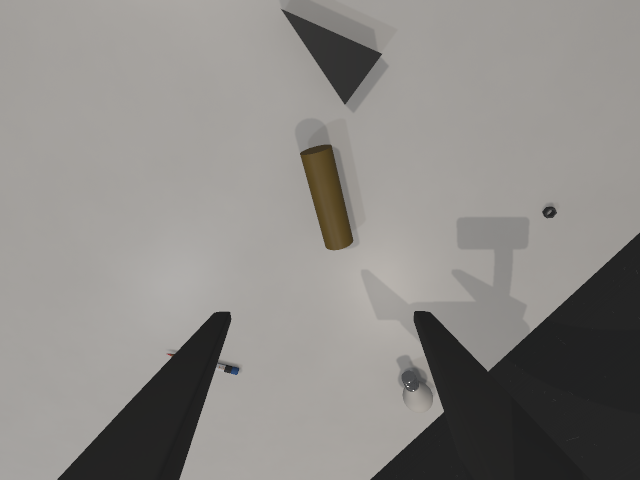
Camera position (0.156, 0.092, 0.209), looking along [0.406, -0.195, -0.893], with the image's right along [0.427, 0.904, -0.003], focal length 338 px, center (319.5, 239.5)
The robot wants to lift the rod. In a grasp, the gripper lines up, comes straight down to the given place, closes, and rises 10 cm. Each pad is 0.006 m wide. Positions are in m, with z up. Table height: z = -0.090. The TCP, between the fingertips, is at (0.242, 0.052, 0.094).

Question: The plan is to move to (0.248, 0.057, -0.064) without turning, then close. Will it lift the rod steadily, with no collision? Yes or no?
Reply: No
